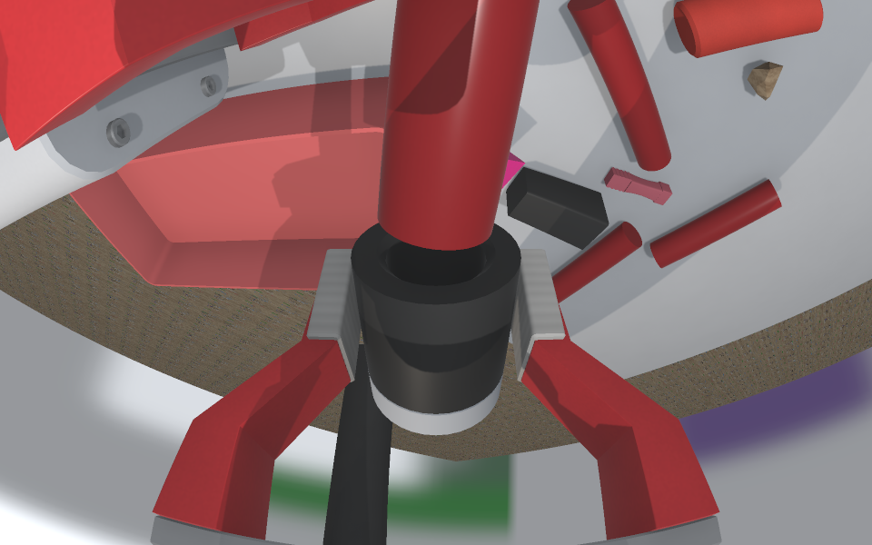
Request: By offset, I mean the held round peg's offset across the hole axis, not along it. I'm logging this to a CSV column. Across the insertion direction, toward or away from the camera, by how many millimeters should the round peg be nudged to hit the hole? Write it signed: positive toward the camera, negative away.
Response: -7.6
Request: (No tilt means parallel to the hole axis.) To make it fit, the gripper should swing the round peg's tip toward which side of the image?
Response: Right
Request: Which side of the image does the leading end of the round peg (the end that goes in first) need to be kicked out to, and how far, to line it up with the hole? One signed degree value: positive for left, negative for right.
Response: -7°
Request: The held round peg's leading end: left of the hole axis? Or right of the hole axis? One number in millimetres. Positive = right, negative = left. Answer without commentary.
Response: -0.1
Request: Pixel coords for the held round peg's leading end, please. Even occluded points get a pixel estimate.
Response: (435, 218)
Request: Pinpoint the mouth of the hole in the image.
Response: (435, 249)
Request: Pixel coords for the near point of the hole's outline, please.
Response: (436, 279)
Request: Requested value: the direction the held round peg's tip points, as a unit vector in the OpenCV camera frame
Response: [-0.13, 0.81, 0.57]
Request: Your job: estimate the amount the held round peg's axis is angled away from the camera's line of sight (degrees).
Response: 62
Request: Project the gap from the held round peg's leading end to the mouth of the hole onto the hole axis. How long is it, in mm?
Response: 12.1 mm
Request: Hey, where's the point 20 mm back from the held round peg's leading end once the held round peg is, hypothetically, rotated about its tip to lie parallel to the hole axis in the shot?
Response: (435, 120)
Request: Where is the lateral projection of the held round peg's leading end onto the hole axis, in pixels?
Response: (435, 201)
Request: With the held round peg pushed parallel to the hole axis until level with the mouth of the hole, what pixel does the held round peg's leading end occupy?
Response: (435, 268)
